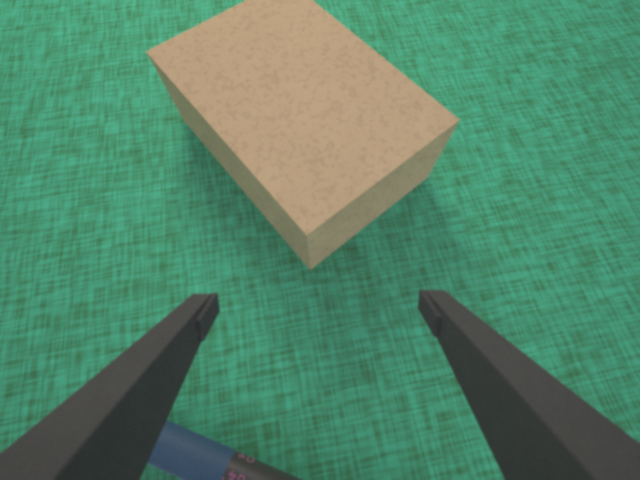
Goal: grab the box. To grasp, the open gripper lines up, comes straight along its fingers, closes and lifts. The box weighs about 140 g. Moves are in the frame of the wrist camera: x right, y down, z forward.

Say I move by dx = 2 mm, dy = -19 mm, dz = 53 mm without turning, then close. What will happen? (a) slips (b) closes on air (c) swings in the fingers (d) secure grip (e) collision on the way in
a
